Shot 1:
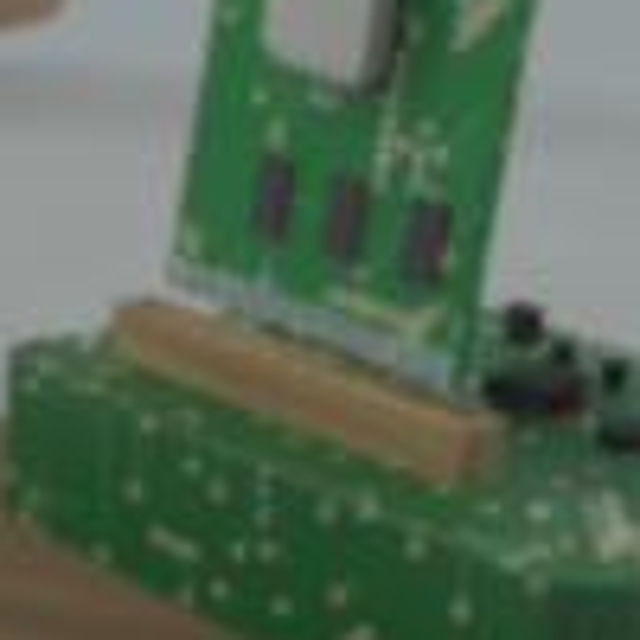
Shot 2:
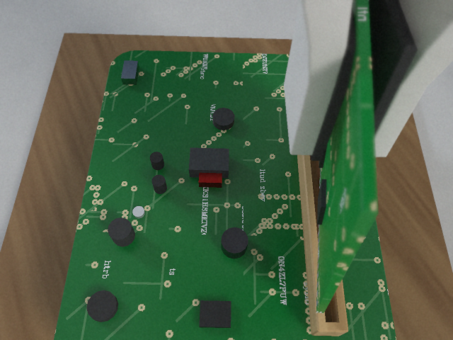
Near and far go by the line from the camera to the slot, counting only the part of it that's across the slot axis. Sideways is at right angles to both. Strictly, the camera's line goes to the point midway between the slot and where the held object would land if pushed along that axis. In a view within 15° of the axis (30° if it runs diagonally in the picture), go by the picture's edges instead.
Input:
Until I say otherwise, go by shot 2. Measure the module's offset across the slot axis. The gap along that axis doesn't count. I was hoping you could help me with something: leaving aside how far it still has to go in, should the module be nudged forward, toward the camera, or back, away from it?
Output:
forward
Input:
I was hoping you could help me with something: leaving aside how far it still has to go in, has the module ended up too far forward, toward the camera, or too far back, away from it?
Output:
back
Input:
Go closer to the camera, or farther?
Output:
Closer.
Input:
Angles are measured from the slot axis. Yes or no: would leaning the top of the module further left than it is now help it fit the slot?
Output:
no
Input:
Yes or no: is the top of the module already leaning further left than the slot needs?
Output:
yes
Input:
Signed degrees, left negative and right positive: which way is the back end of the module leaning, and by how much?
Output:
-7°
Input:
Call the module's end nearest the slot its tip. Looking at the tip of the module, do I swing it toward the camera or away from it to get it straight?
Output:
Toward
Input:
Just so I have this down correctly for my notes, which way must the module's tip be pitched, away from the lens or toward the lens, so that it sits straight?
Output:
Toward
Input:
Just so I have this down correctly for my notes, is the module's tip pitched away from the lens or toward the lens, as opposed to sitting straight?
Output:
Away
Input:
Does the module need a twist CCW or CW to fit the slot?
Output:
It needs a 7° twist CCW.
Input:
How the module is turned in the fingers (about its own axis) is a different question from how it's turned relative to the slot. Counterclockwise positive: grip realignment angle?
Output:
+7°
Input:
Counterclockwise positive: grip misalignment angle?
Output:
-7°
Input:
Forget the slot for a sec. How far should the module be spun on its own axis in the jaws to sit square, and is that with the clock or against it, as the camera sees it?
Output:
7 degrees against the clock
